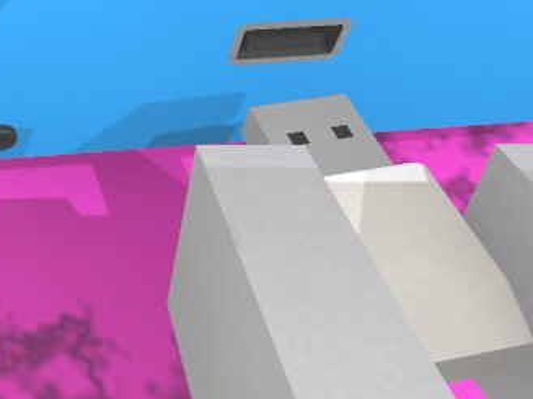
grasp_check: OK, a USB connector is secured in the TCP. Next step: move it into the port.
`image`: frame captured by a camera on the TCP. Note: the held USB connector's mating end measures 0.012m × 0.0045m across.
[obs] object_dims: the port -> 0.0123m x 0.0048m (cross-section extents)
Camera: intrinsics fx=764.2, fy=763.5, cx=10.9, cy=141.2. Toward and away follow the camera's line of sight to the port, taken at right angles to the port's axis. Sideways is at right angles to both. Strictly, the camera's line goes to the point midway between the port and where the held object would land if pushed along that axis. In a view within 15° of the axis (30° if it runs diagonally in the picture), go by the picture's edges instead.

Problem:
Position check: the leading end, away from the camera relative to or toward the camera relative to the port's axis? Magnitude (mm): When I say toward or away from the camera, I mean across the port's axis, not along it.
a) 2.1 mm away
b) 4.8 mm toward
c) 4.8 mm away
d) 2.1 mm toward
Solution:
a
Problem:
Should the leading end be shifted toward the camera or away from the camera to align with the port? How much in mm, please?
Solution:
2.1 mm toward
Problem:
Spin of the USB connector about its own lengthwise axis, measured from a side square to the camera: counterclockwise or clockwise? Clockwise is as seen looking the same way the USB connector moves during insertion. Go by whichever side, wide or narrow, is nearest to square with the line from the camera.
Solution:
Clockwise
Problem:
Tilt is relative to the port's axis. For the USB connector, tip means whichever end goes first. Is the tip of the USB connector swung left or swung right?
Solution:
It's swung left.
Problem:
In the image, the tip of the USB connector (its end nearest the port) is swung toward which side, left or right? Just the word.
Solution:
left
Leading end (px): (291, 112)
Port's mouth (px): (289, 42)
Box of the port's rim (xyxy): [234, 24, 344, 59]
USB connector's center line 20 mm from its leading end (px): (378, 254)
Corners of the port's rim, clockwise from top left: (244, 29), (344, 24), (331, 54), (234, 59)
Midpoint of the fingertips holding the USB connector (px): (366, 224)
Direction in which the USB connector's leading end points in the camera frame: [-0.20, -0.74, 0.64]
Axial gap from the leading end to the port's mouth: 8.2 mm
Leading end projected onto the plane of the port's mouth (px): (268, 63)
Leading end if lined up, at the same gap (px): (313, 90)
